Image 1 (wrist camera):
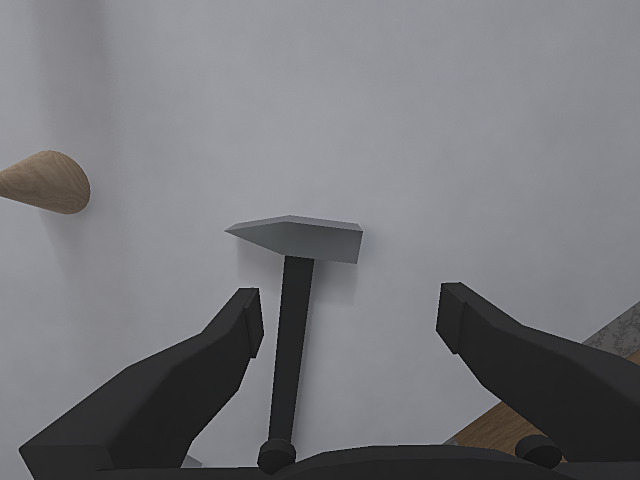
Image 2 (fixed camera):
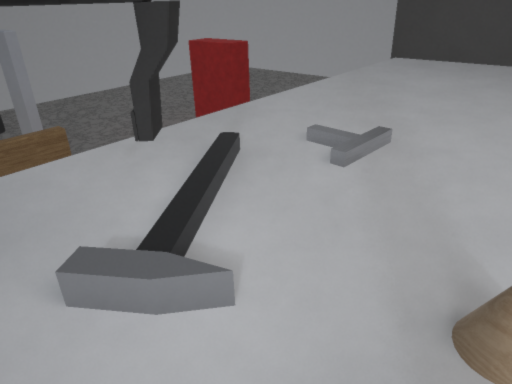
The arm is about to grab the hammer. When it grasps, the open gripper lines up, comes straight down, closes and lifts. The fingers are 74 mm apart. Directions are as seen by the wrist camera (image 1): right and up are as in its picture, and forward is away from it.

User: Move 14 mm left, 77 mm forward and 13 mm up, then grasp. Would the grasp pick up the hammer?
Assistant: No.
